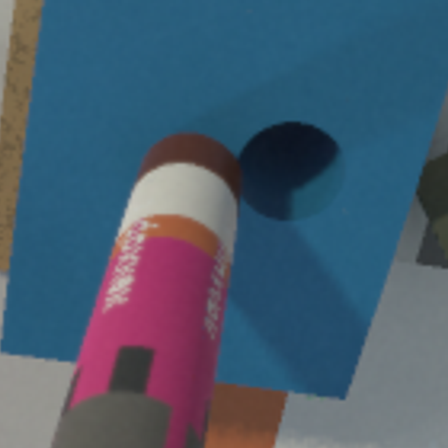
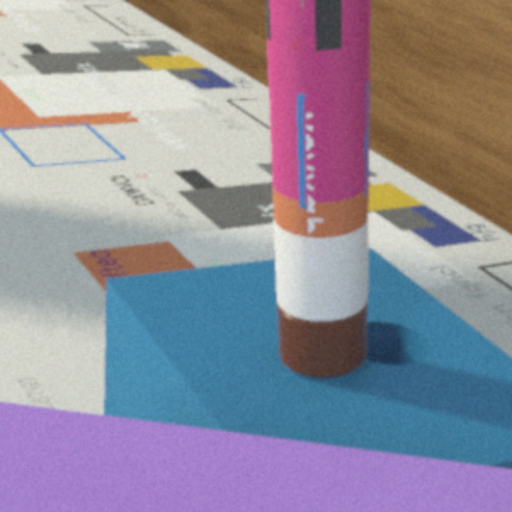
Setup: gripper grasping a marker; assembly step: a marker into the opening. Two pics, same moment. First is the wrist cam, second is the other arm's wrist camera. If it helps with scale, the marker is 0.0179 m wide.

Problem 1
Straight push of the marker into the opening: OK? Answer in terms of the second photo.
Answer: Not yet. Swing the marker's rear end 6° to the right and 5° further from the camera, pivoting on its leading end. Move the marker 13 mm to the right and 12 mm further from the camera. Then push it straight in.
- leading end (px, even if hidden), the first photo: (191, 177)
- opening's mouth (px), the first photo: (290, 172)
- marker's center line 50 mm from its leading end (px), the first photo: (155, 333)
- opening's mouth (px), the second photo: (386, 342)
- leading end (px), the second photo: (323, 356)
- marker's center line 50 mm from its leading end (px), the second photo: (319, 124)
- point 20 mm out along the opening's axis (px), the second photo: (398, 256)
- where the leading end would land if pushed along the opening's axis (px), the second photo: (322, 361)
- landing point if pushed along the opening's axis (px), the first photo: (190, 174)
